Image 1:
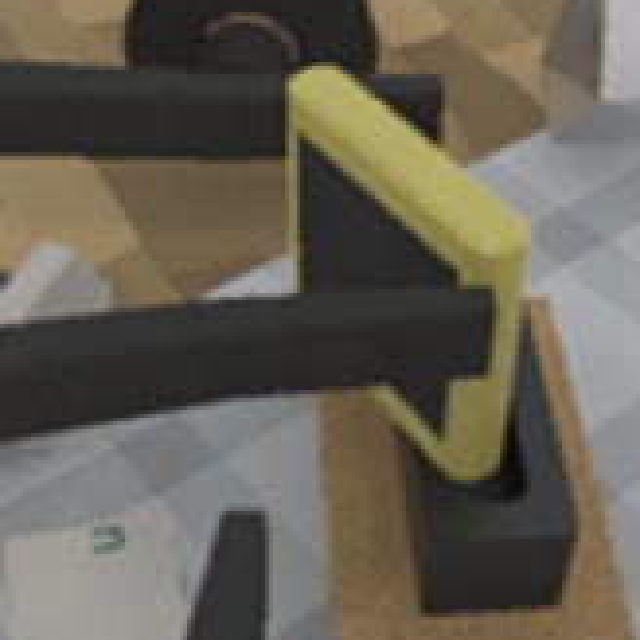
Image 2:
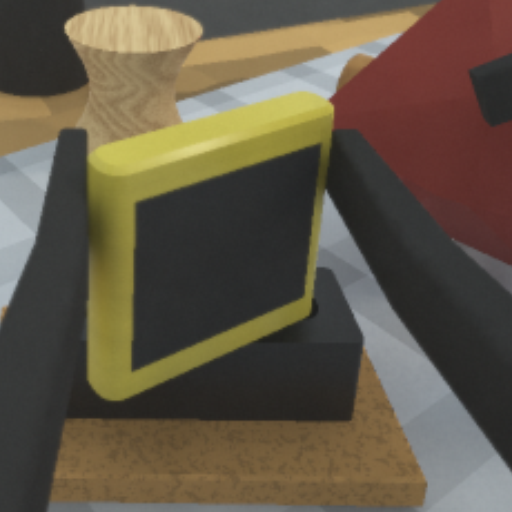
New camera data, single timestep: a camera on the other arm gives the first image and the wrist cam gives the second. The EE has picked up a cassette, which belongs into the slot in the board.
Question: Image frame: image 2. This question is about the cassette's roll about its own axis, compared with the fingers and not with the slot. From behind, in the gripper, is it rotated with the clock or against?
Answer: against

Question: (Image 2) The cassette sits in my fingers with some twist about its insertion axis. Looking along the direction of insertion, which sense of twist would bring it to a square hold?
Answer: Clockwise

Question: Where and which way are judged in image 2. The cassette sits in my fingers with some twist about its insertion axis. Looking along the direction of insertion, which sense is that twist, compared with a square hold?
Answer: Counterclockwise

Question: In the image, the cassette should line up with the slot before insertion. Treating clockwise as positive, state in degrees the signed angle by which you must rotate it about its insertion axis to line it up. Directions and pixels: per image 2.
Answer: +30°

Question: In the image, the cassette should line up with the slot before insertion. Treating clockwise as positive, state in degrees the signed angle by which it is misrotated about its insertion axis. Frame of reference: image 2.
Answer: -30°

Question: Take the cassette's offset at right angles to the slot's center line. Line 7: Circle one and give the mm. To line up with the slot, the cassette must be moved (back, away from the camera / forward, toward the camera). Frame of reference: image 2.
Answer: Back, away from the camera, 10.9 mm

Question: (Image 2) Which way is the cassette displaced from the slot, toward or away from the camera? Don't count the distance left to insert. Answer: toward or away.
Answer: toward

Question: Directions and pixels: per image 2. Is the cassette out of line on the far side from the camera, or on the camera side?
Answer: On the camera side, 10.9 mm.

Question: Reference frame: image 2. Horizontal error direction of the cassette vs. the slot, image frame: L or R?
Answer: R

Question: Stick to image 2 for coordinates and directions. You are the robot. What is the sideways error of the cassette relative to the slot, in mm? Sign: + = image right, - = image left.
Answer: +2.0 mm

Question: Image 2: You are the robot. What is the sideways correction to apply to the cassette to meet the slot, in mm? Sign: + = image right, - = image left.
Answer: -2.0 mm
